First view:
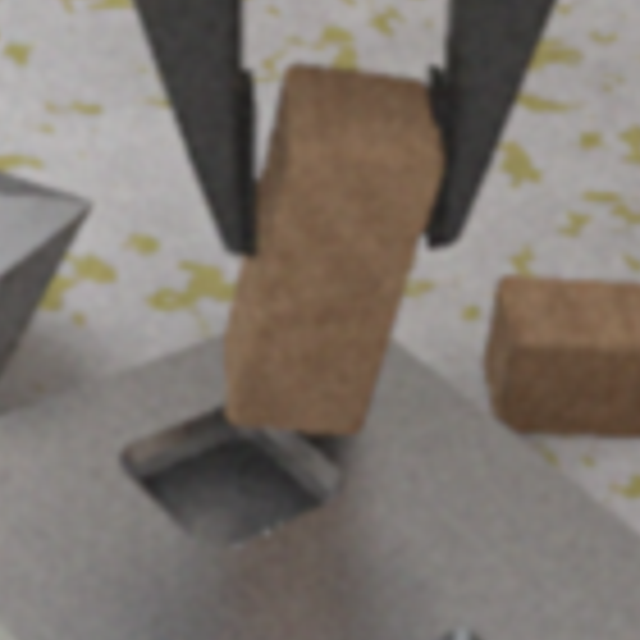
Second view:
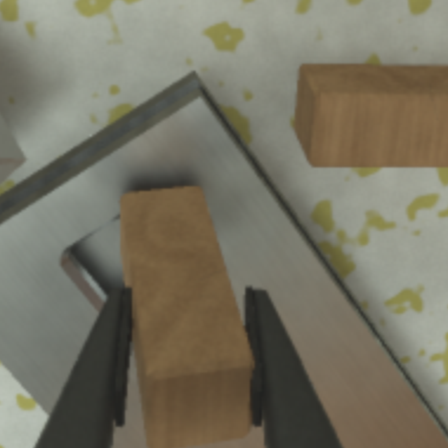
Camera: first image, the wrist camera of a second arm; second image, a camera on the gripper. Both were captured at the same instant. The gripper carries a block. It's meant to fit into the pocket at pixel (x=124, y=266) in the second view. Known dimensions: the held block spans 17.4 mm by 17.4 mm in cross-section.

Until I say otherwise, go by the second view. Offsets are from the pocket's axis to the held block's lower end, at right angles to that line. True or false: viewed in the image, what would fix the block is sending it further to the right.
False
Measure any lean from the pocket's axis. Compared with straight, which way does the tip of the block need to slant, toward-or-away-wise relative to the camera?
Away from the camera
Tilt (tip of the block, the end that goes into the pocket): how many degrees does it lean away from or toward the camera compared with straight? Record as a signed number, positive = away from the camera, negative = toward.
-7°
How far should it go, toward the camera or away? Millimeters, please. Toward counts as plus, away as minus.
-12.6 mm
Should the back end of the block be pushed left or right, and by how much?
Left, 5°
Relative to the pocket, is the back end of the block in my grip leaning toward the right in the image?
Yes
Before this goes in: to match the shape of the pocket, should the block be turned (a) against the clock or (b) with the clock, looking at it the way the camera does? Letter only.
a
